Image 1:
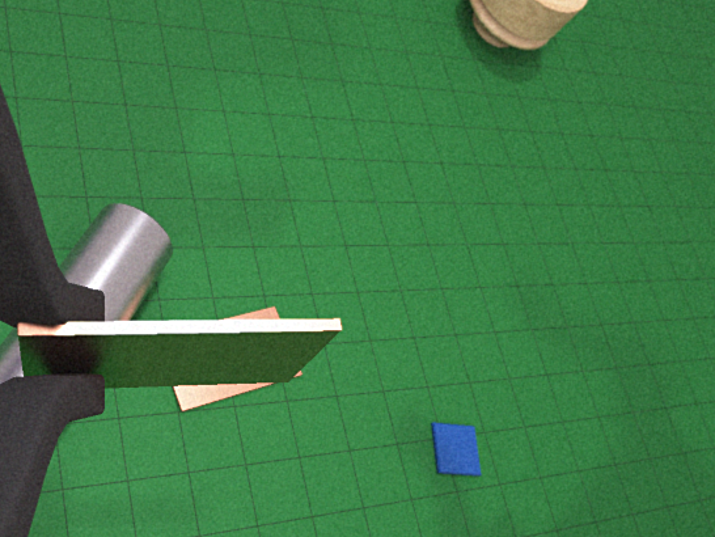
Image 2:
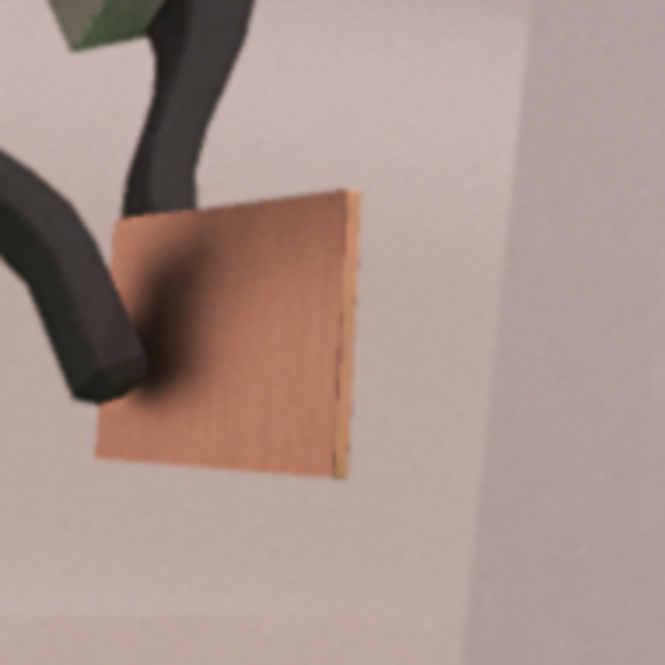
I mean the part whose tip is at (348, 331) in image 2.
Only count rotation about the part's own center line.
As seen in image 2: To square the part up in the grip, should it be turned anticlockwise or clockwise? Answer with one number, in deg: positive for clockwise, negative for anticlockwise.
-20
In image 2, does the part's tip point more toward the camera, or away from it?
Toward
